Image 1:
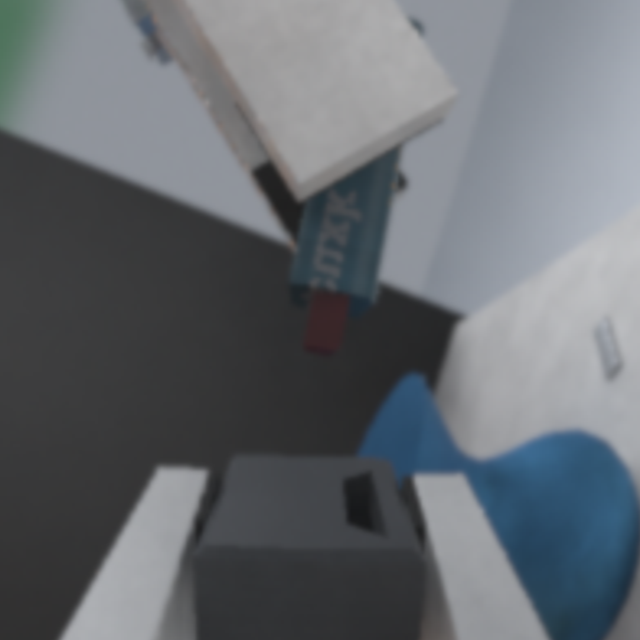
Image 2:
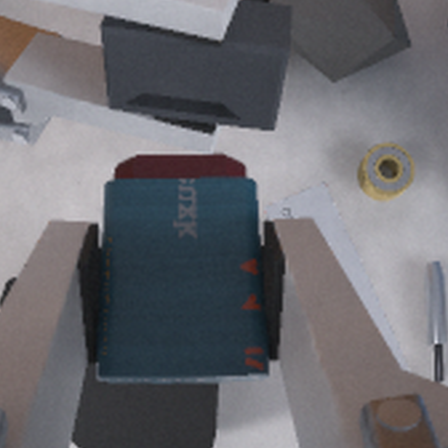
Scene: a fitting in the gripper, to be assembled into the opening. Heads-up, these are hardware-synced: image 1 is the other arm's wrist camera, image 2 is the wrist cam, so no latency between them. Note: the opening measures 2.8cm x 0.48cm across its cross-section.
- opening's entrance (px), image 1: x=361, y=500
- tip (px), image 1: x=318, y=351
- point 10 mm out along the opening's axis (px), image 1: x=364, y=430
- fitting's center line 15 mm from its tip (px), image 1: x=340, y=244
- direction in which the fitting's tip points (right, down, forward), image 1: [-0.20, 0.97, -0.16]
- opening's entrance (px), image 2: x=182, y=105
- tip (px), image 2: x=180, y=159
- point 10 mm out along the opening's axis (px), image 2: x=174, y=138
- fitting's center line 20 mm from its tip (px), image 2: x=181, y=254
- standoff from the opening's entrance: 20.2 mm
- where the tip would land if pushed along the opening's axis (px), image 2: x=195, y=87
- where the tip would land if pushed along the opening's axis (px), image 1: x=315, y=492
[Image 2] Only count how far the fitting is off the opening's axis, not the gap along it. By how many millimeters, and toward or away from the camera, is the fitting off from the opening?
6.6 mm toward the camera.
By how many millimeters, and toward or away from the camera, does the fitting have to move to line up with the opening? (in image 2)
6.6 mm away from the camera.
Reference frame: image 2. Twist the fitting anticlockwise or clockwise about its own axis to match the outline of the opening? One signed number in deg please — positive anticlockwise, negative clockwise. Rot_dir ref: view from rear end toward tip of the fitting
0
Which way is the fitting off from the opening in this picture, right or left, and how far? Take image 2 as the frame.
Right, 2.1 mm
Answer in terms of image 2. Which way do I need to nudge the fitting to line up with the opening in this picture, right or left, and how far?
Left, 2.1 mm
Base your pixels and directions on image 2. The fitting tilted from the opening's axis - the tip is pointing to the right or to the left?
left
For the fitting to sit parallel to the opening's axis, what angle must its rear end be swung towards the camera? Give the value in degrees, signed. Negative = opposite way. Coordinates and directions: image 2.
9
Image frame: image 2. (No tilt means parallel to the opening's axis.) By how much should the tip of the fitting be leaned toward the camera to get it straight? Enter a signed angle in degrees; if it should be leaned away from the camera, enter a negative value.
-9°
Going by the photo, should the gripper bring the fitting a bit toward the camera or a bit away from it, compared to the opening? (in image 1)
A bit toward the camera, 2.6 mm.
